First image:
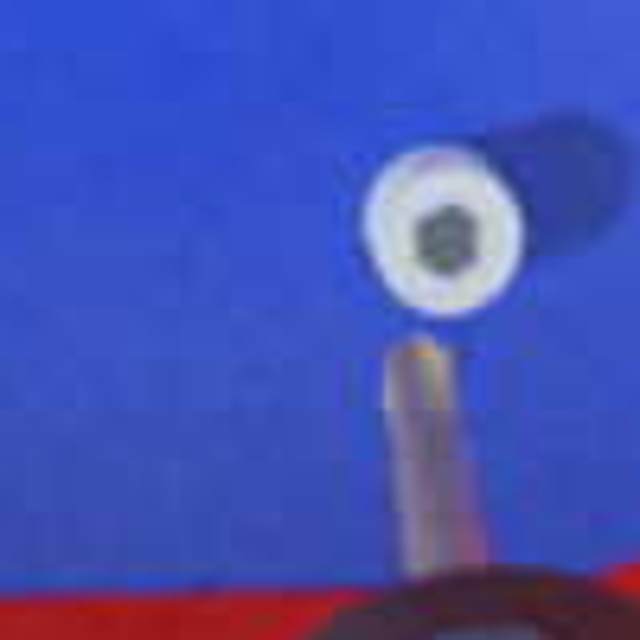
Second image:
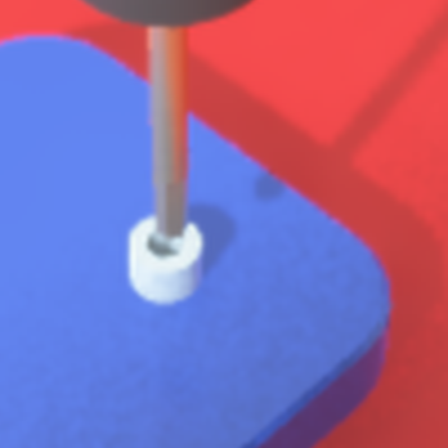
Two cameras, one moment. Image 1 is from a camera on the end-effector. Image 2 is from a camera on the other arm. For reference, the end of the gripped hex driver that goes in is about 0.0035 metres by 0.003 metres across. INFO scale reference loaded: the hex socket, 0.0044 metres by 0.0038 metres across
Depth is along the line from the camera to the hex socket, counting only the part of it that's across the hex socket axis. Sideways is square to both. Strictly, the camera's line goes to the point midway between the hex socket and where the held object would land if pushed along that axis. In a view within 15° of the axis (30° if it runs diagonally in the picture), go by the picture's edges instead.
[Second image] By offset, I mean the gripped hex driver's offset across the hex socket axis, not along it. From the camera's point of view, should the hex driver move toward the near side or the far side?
Toward the far side.

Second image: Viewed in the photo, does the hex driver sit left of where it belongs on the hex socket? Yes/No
No

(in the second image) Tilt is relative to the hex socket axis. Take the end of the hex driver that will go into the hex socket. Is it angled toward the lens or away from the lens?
Away from the lens

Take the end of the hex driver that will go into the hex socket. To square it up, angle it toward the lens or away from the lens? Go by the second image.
Toward the lens

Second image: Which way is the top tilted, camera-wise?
Toward the camera.
